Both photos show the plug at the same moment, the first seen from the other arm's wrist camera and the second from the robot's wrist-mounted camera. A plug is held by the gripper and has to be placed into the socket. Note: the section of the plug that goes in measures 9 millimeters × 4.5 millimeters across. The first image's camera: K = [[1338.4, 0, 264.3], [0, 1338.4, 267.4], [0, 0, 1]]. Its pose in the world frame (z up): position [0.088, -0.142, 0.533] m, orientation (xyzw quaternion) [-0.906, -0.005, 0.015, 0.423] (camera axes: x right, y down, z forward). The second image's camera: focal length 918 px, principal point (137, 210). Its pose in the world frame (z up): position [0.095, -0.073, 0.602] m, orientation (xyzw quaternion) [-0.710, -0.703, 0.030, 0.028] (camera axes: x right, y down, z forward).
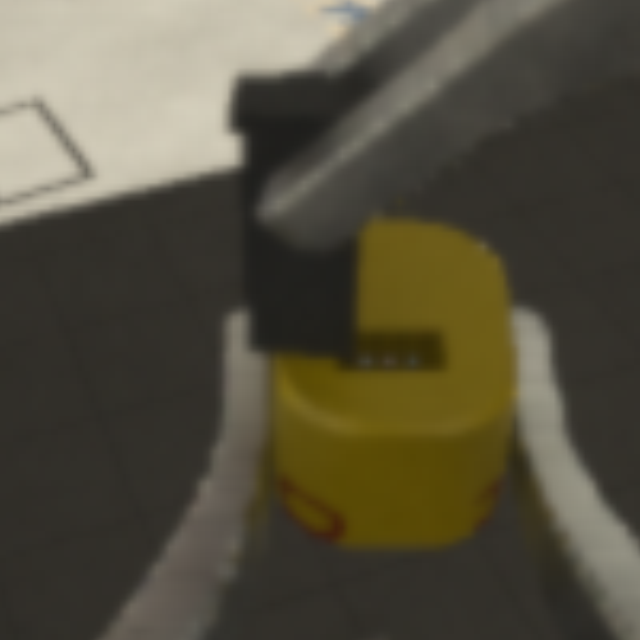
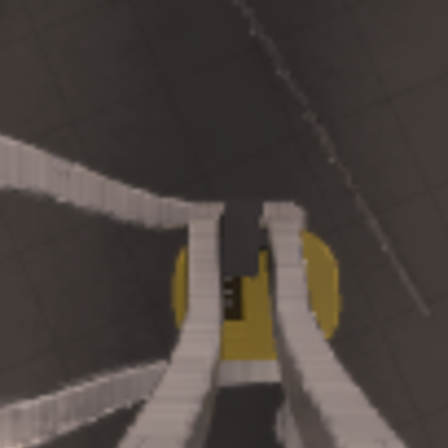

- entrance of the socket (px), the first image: (390, 350)
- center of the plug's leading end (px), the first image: (302, 339)
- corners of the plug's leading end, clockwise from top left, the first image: (253, 317), (357, 324), (353, 362), (246, 355)
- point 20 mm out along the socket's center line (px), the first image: (403, 165)
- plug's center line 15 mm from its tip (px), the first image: (303, 204)
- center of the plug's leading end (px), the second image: (232, 244)
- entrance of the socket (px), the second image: (229, 291)
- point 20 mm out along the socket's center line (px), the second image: (235, 292)
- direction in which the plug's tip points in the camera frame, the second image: [0.05, 0.08, 1.00]
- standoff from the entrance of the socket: 0.7 mm
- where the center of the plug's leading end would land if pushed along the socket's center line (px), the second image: (231, 244)
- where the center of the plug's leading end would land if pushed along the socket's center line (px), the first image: (302, 345)
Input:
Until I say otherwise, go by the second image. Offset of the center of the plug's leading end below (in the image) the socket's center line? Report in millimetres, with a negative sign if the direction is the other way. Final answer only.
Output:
-7.4
